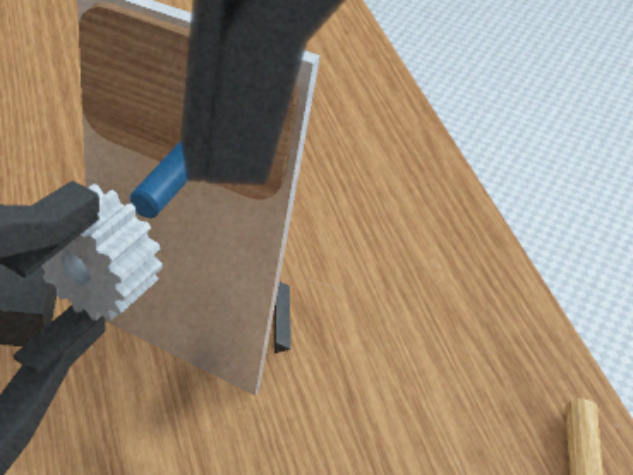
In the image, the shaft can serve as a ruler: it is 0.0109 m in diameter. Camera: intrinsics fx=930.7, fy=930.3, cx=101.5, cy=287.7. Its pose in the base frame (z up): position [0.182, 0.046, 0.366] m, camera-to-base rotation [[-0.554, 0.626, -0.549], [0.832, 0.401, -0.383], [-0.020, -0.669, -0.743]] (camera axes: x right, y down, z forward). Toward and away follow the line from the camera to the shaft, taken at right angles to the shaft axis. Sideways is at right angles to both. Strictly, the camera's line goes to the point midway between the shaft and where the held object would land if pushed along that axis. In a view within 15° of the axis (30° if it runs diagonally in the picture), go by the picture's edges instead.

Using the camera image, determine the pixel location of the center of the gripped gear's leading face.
(113, 237)
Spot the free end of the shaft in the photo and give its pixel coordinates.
(142, 206)
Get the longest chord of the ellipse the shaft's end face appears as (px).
28
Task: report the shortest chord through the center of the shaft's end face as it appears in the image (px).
17
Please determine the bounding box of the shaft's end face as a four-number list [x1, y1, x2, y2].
[130, 194, 154, 217]
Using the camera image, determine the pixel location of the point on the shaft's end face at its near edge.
(148, 199)
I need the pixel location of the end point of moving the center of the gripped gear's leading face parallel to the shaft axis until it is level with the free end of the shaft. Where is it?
(141, 207)
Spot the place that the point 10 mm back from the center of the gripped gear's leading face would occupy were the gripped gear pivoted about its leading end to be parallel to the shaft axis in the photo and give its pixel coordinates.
(95, 257)
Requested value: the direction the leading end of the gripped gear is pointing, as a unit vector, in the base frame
[-0.99, 0.11, -0.03]
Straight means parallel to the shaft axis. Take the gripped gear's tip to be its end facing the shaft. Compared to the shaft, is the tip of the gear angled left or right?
Right.
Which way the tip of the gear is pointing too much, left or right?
It points too much to the right.
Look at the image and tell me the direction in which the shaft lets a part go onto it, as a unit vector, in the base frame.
[-1.00, 0.00, 0.00]
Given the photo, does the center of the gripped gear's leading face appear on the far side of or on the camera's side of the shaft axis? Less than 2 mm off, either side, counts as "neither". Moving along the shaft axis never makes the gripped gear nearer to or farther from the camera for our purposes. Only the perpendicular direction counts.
neither
